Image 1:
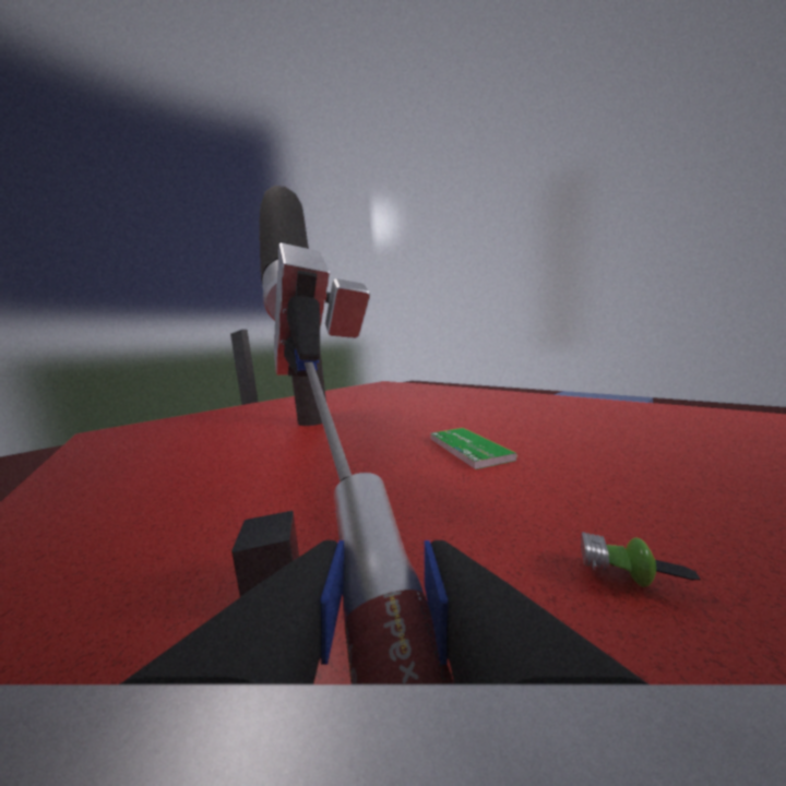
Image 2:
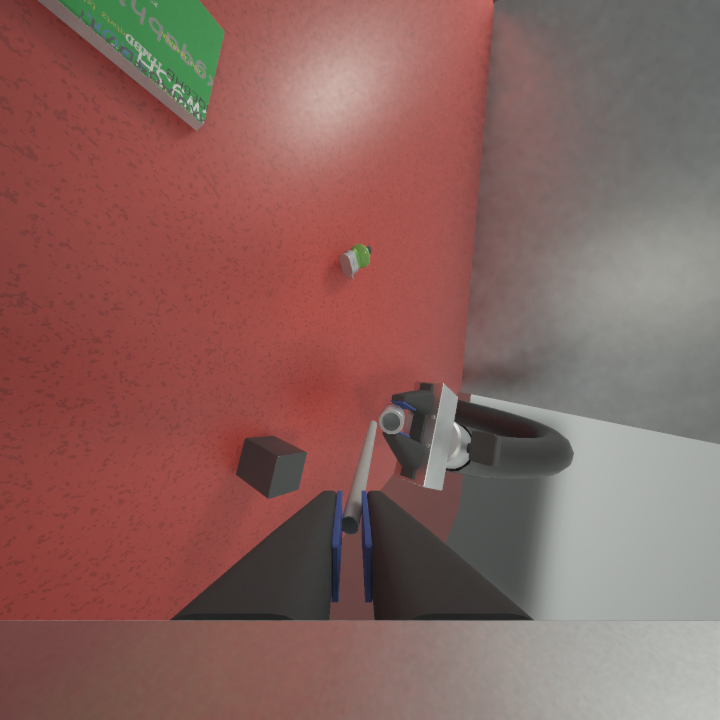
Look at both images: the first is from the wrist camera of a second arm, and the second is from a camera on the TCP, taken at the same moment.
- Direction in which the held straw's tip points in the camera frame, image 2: [0.15, -0.02, 0.99]

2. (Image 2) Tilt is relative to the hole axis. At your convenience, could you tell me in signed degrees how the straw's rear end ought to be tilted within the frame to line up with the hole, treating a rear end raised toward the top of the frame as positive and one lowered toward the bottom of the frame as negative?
+7.4°

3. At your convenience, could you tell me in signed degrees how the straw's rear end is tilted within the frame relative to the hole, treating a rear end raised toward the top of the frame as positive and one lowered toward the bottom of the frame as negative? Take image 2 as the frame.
-7.4°
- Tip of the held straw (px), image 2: [373, 424]
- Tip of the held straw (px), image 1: [346, 480]
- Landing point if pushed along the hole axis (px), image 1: [352, 511]
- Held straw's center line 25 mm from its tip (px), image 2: [371, 433]
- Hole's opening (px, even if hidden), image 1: [359, 490]
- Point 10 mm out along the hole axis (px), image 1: [355, 473]
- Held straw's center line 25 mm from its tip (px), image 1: [335, 446]

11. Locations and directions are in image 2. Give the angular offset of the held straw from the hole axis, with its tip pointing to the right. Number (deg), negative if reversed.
-2.7
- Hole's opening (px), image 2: [391, 421]
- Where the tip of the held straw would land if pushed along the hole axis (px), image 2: [375, 421]

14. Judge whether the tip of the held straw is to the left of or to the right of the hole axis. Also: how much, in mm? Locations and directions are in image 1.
5.0 mm left
